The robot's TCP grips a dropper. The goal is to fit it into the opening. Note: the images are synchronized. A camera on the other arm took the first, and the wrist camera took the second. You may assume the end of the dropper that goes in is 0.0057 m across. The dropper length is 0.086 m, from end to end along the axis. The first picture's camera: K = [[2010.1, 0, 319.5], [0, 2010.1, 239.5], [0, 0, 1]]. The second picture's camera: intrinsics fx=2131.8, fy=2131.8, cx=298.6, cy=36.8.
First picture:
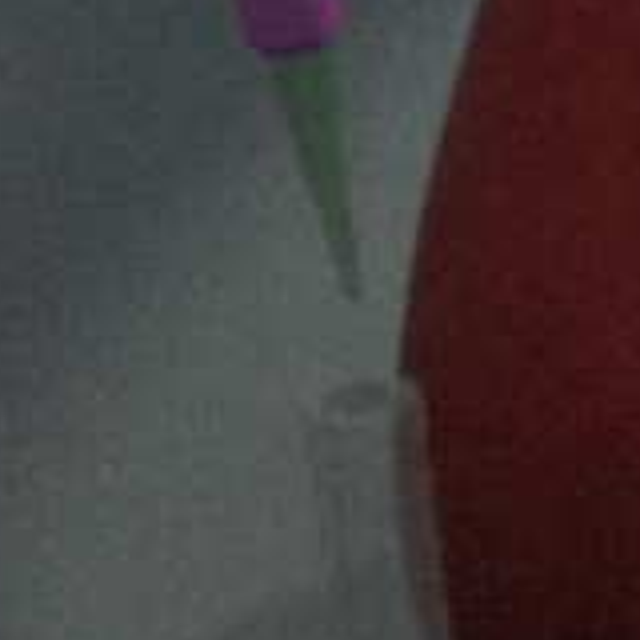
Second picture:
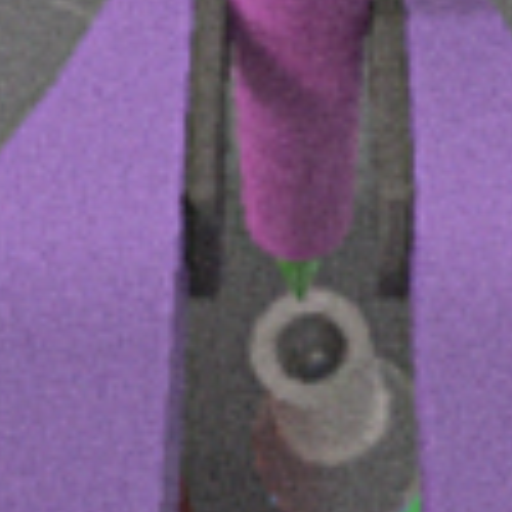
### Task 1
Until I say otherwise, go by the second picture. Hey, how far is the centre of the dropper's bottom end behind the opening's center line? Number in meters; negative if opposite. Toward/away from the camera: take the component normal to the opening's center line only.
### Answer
0.0019
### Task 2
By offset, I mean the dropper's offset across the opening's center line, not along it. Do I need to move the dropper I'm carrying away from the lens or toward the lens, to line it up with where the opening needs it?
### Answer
I need to move it toward the lens.
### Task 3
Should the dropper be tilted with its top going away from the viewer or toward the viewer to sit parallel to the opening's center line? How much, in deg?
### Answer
2° away
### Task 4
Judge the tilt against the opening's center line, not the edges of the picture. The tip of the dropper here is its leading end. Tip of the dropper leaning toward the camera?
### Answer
No
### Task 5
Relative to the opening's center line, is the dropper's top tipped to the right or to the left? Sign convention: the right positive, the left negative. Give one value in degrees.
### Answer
5
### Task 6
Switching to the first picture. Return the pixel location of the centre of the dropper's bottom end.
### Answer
[355, 301]
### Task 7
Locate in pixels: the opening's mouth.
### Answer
[359, 398]
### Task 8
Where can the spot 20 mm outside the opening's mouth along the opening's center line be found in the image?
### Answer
[332, 184]
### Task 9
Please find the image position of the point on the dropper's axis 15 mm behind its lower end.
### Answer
[317, 137]
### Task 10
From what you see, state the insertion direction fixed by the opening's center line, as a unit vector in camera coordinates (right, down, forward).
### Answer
[0.12, 0.92, 0.38]
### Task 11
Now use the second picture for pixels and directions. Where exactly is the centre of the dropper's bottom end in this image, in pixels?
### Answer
[299, 295]
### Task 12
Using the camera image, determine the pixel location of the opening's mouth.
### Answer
[310, 347]
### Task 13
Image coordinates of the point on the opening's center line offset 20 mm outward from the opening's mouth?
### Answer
[289, 283]
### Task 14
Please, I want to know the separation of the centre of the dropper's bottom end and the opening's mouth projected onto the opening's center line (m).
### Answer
0.0100
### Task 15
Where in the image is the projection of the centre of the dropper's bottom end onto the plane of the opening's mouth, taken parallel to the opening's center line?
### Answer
[309, 326]
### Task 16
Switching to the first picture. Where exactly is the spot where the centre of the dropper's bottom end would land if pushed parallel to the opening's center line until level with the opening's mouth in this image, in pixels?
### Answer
[368, 406]
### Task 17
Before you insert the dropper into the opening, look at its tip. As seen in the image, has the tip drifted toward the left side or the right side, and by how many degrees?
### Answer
The right side, 5 degrees
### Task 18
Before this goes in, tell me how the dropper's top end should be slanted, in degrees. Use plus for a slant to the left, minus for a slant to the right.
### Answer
-5°
